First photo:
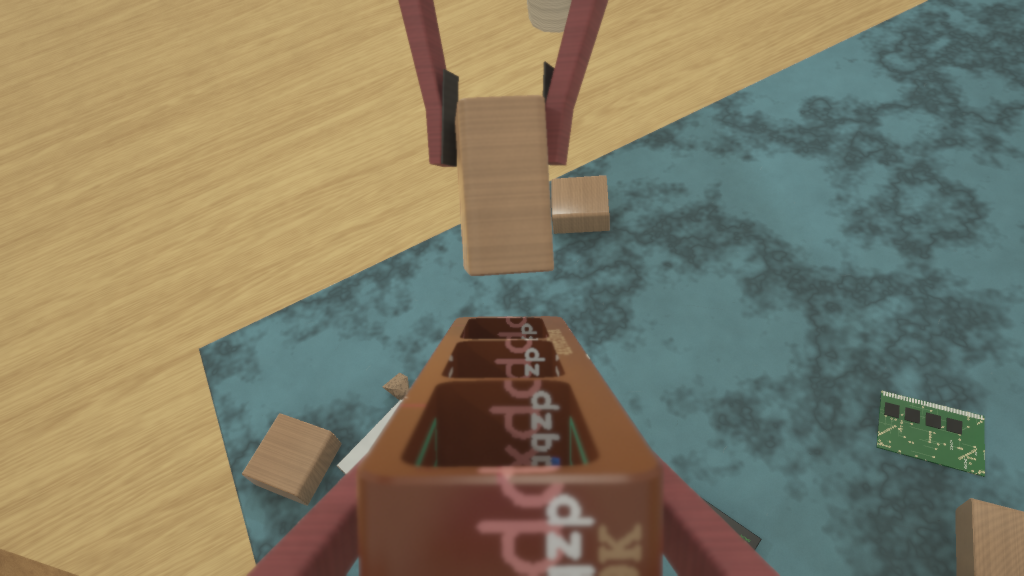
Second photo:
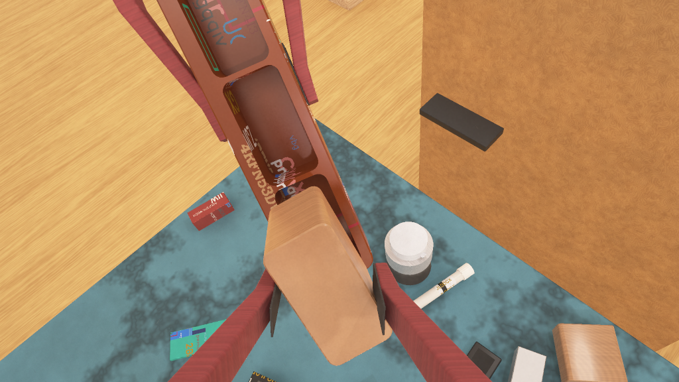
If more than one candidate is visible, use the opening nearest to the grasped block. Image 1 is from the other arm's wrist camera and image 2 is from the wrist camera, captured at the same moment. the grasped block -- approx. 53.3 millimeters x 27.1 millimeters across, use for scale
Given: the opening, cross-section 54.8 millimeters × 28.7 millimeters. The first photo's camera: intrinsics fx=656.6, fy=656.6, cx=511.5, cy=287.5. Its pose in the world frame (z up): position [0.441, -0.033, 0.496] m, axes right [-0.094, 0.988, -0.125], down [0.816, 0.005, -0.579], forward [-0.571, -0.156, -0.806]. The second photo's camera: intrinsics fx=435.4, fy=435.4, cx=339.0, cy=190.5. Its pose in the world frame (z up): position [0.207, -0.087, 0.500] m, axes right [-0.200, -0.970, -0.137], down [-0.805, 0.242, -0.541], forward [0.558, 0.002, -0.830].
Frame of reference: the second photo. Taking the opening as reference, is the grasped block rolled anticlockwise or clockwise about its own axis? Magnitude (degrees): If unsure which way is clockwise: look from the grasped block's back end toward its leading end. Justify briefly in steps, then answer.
Across its leading end, its midline runs from (296, 256) to (343, 229)
Matched to the opening, that would run from (294, 254) to (344, 232)
So it's rolled about 6° anticlockwise
Answer: Anticlockwise, 6°
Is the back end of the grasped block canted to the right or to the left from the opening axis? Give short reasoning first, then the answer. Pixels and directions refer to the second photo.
Leading end at (319, 243)
50 mm back along its center line: (329, 293)
If it were straight, that would be at (322, 296)
The difference has a component of 6.9 px to the right
At about 2.71 px/mm, that's 6.9 / 2.71 = 2.5 mm
Its back end leans asin(2.5 / 50) = 3° that way, so its leading end points to the left
Answer: Right
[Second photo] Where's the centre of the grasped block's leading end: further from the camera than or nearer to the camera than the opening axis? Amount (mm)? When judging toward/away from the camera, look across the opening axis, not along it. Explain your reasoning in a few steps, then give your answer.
The second photo: leading end at (319, 243), opening at (319, 228)
The first photo: leading end at (505, 270), opening at (505, 327)
Let g be the gap along the axis, d the offset away from the second photo's camera, and s the offset to the right in the second photo
s ≈ -0.2 mm
In the second photo it looks 7.1 mm out along the axis: 0.36 g + 0.93 d = 7.1
In the first photo it looks 19.9 mm out along the axis: 0.99 g + 0.13 d + 0.05 s = 19.9
Solving: g = 20.1 mm, d = -0.2 mm
Answer: Nearer, 0.2 mm
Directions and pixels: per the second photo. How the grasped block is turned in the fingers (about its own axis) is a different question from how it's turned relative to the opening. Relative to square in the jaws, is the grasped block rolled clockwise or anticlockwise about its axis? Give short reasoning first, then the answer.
Across its leading end, its midline runs from (296, 256) to (343, 229)
Square in the fingers, that would run from (292, 244) to (346, 242)
So it's rolled about 29° anticlockwise
Answer: Anticlockwise
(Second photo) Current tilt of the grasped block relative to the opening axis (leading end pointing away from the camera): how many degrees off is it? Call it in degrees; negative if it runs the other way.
+1
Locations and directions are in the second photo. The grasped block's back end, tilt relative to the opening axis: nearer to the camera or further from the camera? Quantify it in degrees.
Nearer, 1°
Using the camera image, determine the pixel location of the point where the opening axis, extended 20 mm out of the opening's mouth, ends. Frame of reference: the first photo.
(504, 270)
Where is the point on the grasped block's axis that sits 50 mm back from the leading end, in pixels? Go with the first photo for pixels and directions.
(495, 125)
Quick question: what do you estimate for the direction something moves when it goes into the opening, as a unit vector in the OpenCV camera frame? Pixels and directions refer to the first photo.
[0.01, 1.00, 0.08]
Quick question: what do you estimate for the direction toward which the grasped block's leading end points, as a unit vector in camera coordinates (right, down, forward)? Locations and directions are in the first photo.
[0.06, 1.00, 0.08]
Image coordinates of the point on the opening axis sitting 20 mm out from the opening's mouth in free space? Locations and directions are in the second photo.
(319, 243)
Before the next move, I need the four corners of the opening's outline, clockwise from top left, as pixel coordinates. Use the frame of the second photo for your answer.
(271, 193), (323, 171), (363, 261), (315, 281)
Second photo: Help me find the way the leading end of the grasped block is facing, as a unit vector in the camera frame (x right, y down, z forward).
[-0.12, -0.25, 0.96]
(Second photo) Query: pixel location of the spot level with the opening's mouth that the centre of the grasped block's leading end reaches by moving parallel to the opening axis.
(318, 228)
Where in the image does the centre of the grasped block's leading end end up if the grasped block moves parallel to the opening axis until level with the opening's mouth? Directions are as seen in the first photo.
(505, 327)
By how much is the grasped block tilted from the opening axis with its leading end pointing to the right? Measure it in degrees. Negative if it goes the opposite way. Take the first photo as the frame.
+3
